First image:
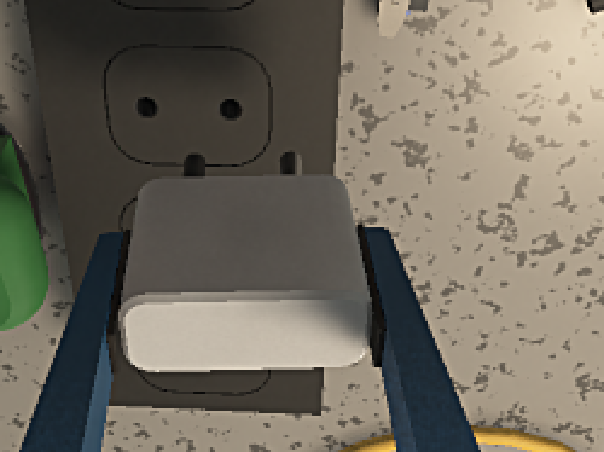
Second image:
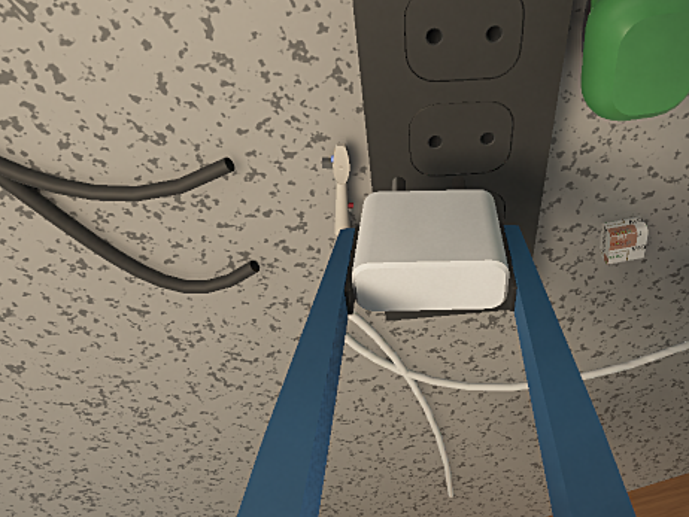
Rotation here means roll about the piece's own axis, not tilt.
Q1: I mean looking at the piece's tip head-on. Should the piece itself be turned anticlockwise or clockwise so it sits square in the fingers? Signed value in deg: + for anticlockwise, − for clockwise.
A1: 0
